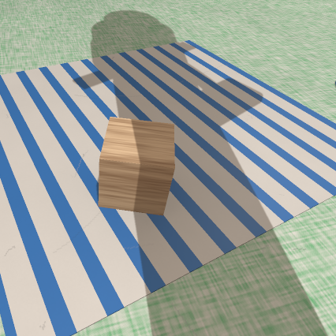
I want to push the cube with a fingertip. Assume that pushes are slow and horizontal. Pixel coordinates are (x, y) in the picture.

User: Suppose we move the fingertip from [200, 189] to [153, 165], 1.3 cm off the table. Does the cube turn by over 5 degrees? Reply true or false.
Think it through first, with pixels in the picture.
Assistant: In the picture, it goes mostly left.
The center of mass is at [136, 165]. Projected to the push's height, it's at [135, 171].
The push's line passes above the center of mass.
Pushing left, above the center of mass, turns it counterclockwise.
Answer: true
